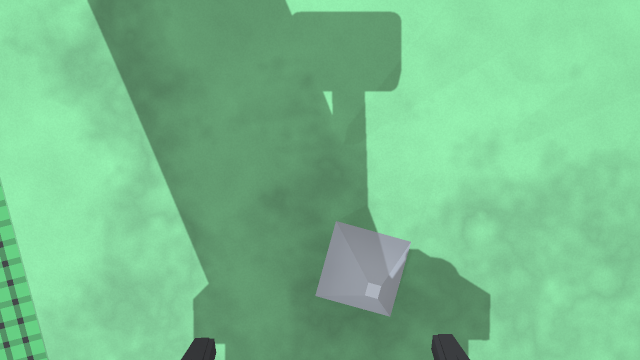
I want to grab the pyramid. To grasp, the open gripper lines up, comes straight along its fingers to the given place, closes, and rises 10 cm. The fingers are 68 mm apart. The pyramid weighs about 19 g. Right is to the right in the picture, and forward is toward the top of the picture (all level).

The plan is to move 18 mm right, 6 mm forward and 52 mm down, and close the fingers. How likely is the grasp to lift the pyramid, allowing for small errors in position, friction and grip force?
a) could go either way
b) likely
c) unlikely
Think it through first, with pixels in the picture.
Open fingertips: [284, 287] and [444, 285]
Their height above the table: 21 mm
Way in: clear.
The fingers overlap it by 14 mm from their tips.
Width at the pads: 22 mm
Once gripped, the pads press on it about 25° from head-on.
Weight: about 19 g
Center of mass: [365, 274]
The pads can hold that.
Answer: b

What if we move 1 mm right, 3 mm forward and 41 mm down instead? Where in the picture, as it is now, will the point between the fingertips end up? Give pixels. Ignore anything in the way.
[325, 300]

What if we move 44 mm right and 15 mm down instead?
[450, 327]
